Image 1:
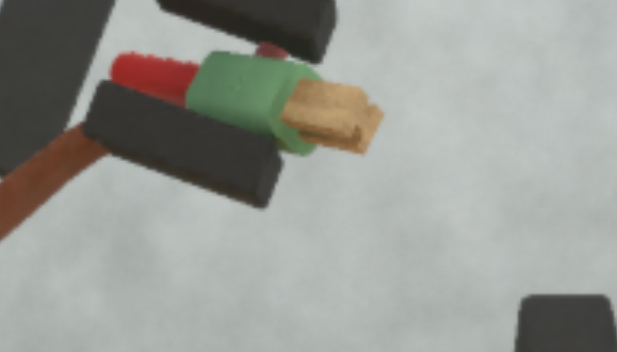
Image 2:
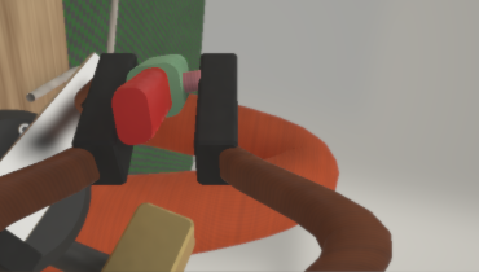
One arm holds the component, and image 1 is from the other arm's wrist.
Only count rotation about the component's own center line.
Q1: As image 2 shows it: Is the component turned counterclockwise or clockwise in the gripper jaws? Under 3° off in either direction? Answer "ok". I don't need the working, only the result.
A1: Counterclockwise
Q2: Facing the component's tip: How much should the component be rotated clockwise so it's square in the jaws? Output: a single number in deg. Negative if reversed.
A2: -9
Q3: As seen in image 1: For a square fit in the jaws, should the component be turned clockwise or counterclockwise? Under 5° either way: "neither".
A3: Counterclockwise
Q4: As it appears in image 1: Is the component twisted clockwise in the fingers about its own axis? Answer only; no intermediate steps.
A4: Yes
